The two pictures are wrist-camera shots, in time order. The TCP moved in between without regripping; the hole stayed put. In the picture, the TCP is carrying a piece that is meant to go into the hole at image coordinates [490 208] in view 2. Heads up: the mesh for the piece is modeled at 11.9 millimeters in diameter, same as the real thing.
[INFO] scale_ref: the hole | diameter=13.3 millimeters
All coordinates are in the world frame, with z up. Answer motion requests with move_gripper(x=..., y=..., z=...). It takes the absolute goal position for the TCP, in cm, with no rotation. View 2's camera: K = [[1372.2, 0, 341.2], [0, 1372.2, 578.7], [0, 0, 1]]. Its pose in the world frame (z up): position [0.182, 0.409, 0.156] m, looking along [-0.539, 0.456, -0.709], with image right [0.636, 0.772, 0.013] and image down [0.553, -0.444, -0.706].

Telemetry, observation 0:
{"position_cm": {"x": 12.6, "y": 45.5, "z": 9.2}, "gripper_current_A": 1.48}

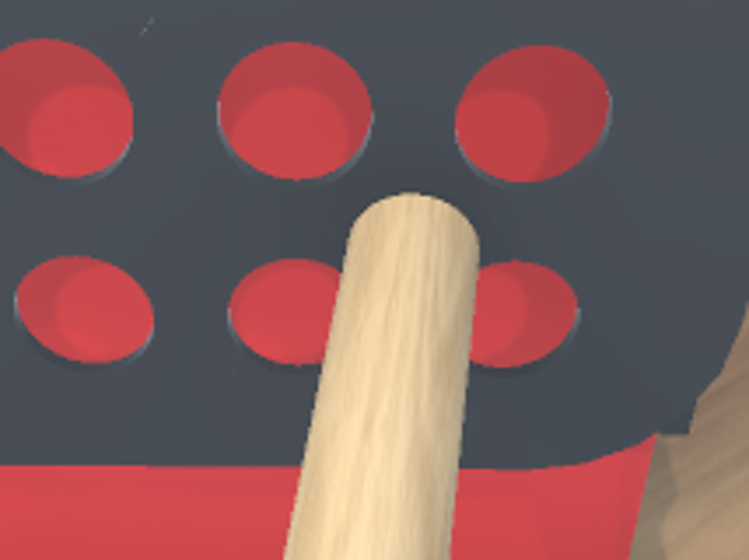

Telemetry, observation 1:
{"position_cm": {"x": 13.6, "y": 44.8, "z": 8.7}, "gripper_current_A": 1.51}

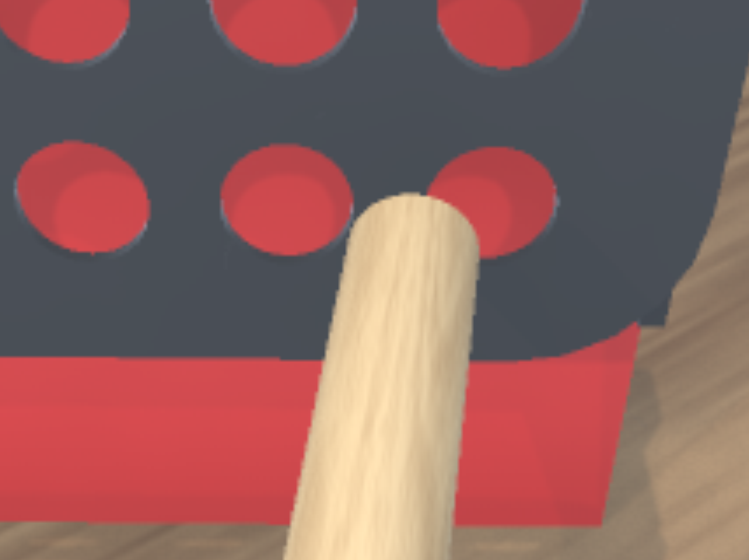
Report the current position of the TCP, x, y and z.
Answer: {"x": 13.6, "y": 44.8, "z": 8.7}
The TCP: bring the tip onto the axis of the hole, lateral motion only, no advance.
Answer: move_gripper(x=14.1, y=45.4, z=8.3)
